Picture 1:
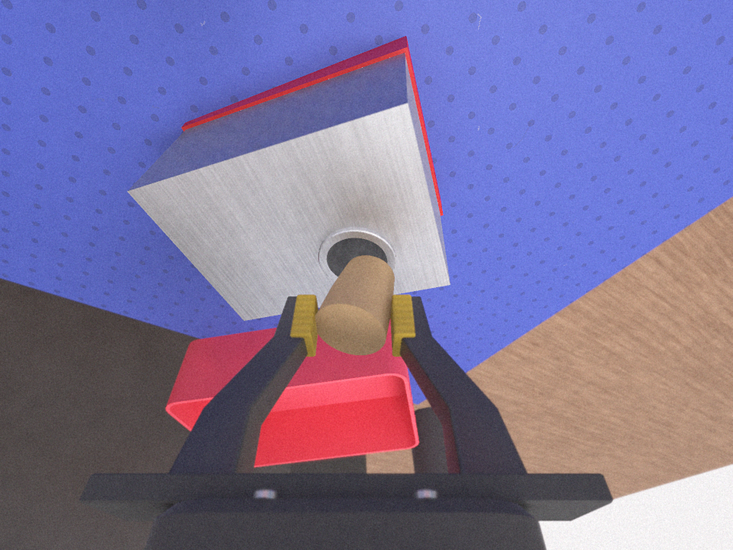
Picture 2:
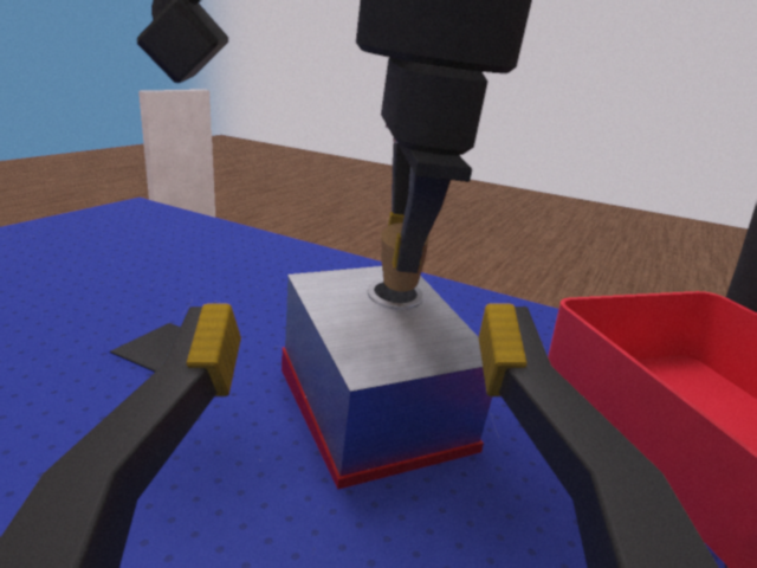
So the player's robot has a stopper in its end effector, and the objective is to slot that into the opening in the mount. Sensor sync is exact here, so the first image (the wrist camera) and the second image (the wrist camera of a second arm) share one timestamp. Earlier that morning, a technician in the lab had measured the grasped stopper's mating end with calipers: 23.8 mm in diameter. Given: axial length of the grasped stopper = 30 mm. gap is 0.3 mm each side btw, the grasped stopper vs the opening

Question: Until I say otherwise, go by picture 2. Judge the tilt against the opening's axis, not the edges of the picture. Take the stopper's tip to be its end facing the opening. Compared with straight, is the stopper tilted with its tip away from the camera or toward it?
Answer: It's tilted with its tip away from the camera.
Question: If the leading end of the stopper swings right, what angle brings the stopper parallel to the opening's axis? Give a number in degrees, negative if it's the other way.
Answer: -3
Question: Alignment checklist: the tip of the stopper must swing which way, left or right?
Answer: left
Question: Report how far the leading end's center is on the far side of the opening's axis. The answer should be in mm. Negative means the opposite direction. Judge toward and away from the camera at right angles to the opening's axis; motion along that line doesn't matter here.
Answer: +5.9
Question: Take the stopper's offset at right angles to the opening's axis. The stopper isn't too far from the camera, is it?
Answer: Yes, it is.
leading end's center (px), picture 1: (369, 275)
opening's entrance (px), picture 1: (356, 261)
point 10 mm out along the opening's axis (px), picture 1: (354, 279)
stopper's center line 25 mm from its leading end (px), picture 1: (353, 320)
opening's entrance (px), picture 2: (395, 291)
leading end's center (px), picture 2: (400, 279)
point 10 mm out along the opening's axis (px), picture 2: (398, 276)
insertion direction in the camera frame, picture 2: [-0.12, 0.87, 0.48]
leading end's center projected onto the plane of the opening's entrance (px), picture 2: (399, 287)
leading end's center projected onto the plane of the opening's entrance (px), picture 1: (370, 267)
